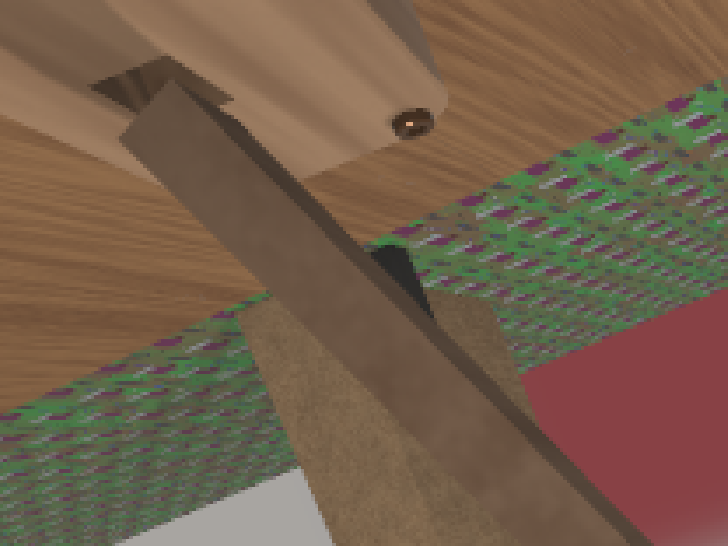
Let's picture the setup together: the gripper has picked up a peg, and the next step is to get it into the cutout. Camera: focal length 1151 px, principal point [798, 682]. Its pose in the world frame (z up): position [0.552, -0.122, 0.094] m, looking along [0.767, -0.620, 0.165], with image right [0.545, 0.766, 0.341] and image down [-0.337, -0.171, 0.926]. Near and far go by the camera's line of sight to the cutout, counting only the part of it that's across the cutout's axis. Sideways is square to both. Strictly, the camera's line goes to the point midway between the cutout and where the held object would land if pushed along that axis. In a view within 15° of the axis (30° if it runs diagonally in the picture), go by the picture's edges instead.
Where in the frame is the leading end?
[180, 129]
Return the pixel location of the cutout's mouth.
[165, 93]
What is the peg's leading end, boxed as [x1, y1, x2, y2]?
[117, 77, 237, 174]
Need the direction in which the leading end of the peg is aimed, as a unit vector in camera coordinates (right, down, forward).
[-0.69, -0.71, -0.12]
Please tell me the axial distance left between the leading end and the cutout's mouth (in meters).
0.003
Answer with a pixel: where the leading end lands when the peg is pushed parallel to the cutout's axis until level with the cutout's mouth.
[164, 93]
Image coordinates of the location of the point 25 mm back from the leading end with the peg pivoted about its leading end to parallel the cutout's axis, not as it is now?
[289, 384]
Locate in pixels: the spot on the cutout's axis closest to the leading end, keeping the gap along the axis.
[181, 129]
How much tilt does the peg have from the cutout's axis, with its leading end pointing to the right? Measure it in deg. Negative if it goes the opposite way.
-22
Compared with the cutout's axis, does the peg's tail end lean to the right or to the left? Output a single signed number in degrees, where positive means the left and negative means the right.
-22
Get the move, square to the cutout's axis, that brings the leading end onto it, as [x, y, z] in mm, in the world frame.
[0.1, -0.1, 0.0]
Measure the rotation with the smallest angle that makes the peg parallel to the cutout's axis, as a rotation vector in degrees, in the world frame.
[20, -14, 0]
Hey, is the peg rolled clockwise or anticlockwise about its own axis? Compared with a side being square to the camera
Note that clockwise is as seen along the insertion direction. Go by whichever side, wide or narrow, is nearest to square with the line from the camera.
anticlockwise
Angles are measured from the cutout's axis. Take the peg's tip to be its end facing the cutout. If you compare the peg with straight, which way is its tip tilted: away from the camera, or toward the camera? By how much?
Away from the camera, 9 degrees
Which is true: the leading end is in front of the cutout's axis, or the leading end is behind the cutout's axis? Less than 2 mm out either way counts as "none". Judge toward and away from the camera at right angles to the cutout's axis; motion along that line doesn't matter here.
none
